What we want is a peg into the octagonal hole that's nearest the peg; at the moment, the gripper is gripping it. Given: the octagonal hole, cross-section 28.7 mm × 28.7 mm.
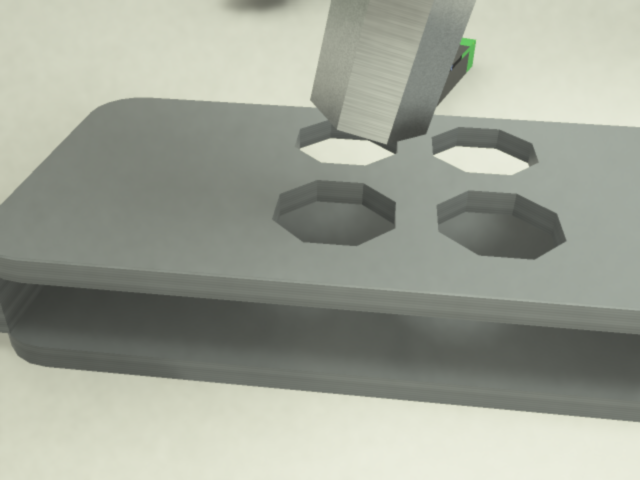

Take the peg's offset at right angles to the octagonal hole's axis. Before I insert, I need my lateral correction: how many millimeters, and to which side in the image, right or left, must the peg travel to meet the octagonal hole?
7.0 mm, left
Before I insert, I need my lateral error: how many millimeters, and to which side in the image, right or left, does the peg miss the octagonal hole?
7.0 mm, right
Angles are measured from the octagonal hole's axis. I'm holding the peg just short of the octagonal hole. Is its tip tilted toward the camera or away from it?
Away from the camera.
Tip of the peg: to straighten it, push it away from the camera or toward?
Toward
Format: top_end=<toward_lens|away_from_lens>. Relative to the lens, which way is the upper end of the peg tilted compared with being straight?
top_end=toward_lens
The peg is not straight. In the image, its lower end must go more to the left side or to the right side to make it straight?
right
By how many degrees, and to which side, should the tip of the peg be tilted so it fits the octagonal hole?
10° to the right
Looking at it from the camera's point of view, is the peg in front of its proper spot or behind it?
front
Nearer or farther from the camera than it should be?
nearer
